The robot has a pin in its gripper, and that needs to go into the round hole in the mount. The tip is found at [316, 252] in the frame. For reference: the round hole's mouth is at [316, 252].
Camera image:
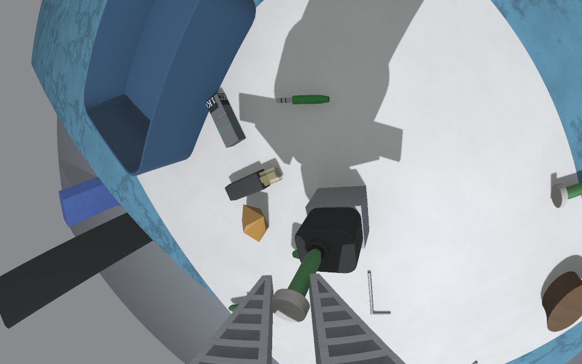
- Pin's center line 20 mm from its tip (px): [304, 276]
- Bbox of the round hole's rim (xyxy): [307, 245, 324, 258]
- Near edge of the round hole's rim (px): [318, 246]
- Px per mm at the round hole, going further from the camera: 1.3
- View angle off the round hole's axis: 43°
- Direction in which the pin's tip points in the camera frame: [0.37, -0.40, 0.84]
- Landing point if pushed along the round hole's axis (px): [316, 252]
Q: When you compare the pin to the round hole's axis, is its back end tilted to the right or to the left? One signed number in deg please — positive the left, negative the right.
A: 0
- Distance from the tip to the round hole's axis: 0.2 mm
